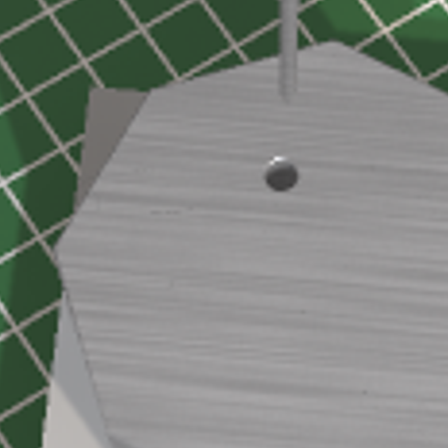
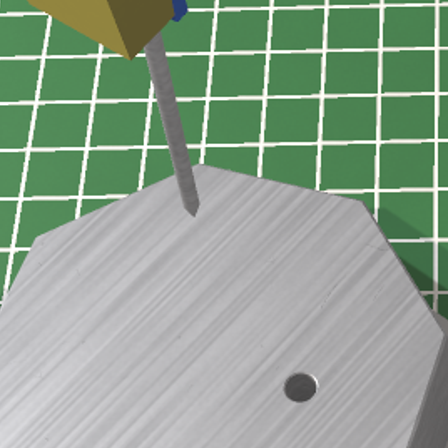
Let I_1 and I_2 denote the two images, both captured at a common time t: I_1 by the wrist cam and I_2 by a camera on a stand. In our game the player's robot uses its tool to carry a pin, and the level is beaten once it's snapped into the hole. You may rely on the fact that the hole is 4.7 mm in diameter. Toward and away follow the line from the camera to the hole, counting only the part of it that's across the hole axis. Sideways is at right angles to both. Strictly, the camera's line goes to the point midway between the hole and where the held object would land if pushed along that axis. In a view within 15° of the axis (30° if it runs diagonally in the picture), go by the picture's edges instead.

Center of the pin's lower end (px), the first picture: [287, 104]
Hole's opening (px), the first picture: [281, 174]
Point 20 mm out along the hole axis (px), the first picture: [281, 114]
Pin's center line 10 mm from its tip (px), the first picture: [288, 55]
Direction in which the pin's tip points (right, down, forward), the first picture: [-0.04, 0.39, 0.92]
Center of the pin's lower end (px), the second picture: [194, 215]
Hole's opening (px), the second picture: [300, 387]
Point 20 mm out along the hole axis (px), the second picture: [278, 322]
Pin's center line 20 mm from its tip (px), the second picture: [173, 128]
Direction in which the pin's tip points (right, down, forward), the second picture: [-0.10, 0.37, 0.93]
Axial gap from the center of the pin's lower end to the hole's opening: 40.4 mm
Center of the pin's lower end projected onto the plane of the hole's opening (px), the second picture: [252, 363]
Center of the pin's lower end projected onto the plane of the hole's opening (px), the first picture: [286, 230]
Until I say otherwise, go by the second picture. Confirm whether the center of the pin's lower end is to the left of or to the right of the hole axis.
Left
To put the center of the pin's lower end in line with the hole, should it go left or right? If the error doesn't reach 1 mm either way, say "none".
Right
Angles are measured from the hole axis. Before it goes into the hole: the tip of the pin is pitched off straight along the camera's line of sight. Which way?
Away from the lens
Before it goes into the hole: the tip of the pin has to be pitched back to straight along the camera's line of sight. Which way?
Toward the lens
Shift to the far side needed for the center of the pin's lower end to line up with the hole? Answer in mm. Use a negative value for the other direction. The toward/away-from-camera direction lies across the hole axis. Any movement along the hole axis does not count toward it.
-6.5
